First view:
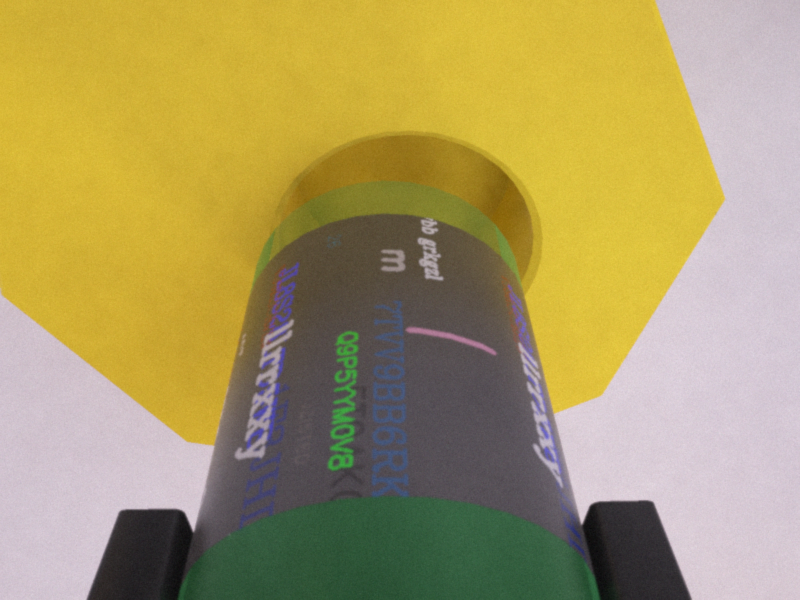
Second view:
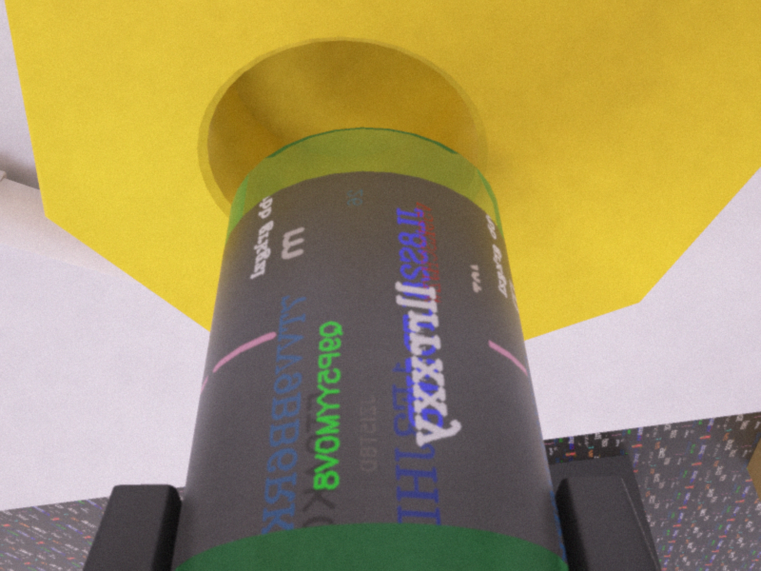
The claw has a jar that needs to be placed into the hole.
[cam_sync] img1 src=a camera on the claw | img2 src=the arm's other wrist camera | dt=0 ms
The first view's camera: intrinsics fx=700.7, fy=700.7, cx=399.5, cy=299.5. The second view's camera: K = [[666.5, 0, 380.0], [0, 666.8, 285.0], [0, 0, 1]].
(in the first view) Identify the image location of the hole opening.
(406, 256)
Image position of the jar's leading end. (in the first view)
(387, 291)
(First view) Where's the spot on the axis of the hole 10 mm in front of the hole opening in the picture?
(406, 280)
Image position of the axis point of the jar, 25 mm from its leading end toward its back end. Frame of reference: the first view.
(387, 367)
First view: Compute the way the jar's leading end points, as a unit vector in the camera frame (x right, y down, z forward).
[-0.02, -0.63, 0.77]
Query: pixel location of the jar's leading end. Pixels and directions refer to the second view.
(365, 229)
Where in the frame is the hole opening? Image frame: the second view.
(344, 168)
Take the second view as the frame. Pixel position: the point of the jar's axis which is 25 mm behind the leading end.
(366, 318)
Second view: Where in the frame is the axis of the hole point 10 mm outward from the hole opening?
(344, 197)
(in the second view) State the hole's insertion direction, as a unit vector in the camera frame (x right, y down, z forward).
[-0.03, -0.78, 0.63]
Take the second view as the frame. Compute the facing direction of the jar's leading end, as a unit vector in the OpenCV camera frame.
[-0.03, -0.78, 0.63]
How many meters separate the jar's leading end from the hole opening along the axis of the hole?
0.018 m
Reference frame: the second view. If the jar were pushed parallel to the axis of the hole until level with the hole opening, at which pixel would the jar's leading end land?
(364, 177)
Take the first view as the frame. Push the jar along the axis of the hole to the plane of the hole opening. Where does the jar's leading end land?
(387, 247)
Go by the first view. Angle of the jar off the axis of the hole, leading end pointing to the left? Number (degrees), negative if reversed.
0
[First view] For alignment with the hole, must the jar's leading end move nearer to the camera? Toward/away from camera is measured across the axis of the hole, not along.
No
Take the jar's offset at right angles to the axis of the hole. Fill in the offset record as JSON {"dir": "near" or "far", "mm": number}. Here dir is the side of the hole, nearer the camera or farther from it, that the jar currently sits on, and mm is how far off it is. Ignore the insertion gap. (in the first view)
{"dir": "near", "mm": 3}
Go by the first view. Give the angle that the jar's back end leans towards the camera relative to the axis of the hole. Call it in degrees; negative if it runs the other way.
0
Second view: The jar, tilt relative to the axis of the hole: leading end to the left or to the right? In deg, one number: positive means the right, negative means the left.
0
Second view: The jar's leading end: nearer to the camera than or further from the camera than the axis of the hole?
Further
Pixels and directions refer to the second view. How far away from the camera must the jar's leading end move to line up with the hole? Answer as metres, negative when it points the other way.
-0.003
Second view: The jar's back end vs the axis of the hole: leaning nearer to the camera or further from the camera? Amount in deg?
0°
